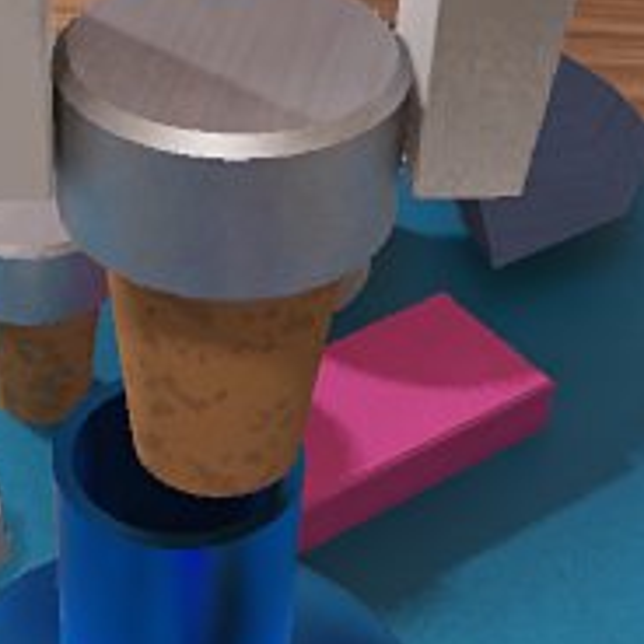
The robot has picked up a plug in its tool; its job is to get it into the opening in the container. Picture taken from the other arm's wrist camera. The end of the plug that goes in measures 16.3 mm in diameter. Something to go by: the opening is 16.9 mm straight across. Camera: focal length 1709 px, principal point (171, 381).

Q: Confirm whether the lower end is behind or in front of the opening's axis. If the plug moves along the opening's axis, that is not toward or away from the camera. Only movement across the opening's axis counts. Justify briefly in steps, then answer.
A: Lower end at (217, 438), opening at (179, 454)
Gap along the axis ≈ 4.0 mm
Pushed straight in, it lands at (215, 474)
Its miss has a component of 19.0 px toward the viewer
Scale that way ≈ 9.2 px/mm
Offset = 19.0 / 9.2 = 2.1 mm
So: In front
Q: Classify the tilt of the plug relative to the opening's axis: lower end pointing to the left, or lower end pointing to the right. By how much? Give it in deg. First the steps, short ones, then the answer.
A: Lower end at (217, 438)
30 mm back along its center line: (230, 94)
If it were straight, that would be at (230, 103)
The difference has a component of 0.5 px to the left
At about 15.64 px/mm, that's 0.5 / 15.64 = 0.0 mm
Its back end leans asin(0.0 / 30) = 0° that way
So: 0°
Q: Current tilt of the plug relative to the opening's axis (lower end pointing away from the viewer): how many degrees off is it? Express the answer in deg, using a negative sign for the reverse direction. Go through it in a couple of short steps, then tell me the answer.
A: Lower end at (217, 438)
30 mm back along its center line: (230, 94)
If it were straight, that would be at (230, 103)
The difference has a component of 9.5 px away from the viewer
At about 8.72 px/mm, that's 9.5 / 8.72 = 1.1 mm
Its back end leans asin(1.1 / 30) = 2° that way, so its lower end points toward the viewer
So: -2
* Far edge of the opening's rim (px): (182, 381)
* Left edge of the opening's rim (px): (71, 451)
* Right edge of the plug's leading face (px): (300, 440)
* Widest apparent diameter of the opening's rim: 215 px
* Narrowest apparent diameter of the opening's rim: 153 px
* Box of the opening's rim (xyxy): [71, 381, 286, 534]
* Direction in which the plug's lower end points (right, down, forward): [-0.01, 0.76, 0.65]
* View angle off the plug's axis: 47°
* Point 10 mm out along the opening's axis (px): (180, 359)
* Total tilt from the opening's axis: 2°
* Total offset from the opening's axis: 3.6 mm
